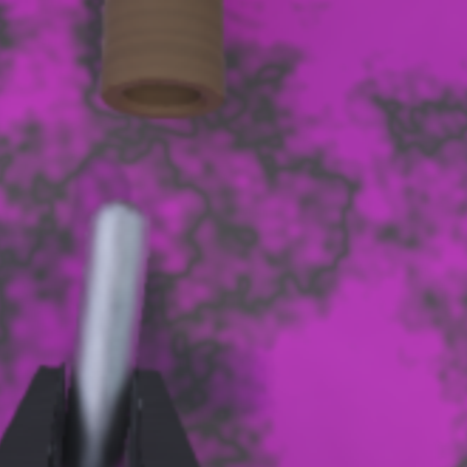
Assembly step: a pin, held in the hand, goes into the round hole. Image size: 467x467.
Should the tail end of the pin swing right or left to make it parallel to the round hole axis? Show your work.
Tip at [122, 200]
30 mm back along its center line: [103, 360]
If it were straight, that would be at [116, 361]
The difference has a component of 12.7 px left
At about 5.46 px/mm, that's 12.7 / 5.46 = 2.3 mm
Its tail end leans asin(2.3 / 30) = 4° that way, so its tip points right
=> right
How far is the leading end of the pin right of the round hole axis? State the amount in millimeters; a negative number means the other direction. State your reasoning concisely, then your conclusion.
Tip at [122, 200], round hole at [162, 100]
Gap along the axis ≈ 19.3 mm
Pushed straight in, it lands at [126, 102]
Its miss has a component of 36.2 px left
Scale that way ≈ 5.28 px/mm
Offset = 36.2 / 5.28 = 6.9 mm
=> -6.9
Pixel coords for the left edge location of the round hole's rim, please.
[123, 99]
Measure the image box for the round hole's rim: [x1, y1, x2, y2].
[123, 86, 201, 112]
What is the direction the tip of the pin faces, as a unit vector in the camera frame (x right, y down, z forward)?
[0.12, -0.99, 0.00]
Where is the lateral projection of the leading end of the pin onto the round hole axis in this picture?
[159, 199]
